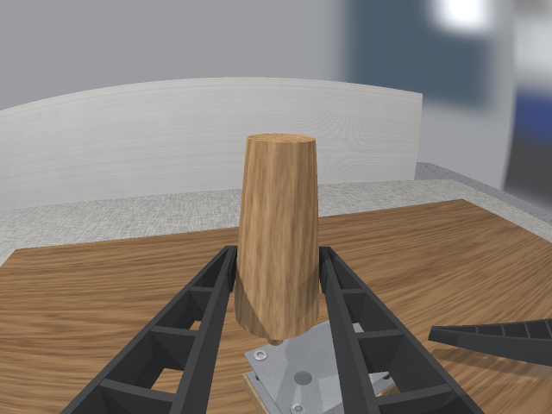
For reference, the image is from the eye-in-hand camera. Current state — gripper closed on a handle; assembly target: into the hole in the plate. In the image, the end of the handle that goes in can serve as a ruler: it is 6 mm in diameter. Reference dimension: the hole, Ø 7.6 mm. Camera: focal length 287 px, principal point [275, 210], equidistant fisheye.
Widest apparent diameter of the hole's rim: 18 px
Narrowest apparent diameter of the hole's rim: 14 px
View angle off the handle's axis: 42°
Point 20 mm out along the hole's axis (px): [307, 347]
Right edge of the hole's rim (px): [312, 378]
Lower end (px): [275, 340]
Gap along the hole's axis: 21 mm
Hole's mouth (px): [303, 378]
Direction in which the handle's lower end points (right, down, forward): [-0.02, 0.93, 0.38]

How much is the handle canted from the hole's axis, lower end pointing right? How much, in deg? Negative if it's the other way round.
-1

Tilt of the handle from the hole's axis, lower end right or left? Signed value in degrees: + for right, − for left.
-1
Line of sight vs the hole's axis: 35°
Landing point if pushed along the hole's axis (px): [274, 373]
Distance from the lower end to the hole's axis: 12 mm
